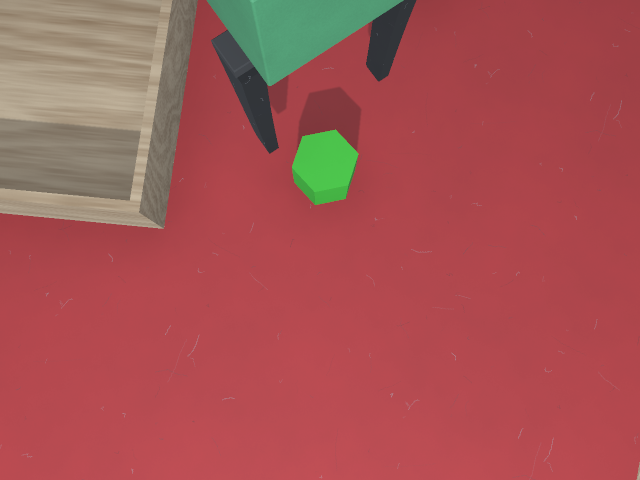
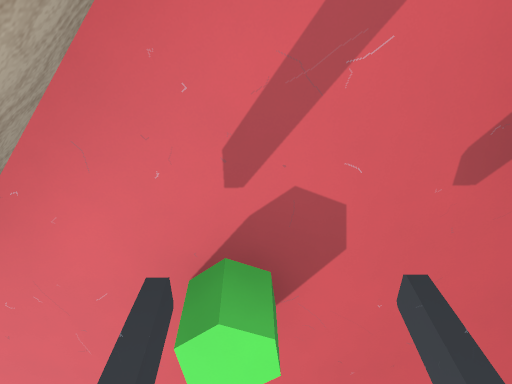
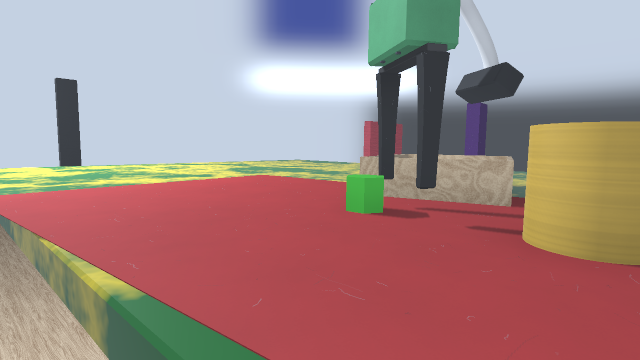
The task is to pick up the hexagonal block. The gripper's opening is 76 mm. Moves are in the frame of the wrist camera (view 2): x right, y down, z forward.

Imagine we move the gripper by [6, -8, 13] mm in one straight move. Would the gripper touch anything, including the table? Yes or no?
No
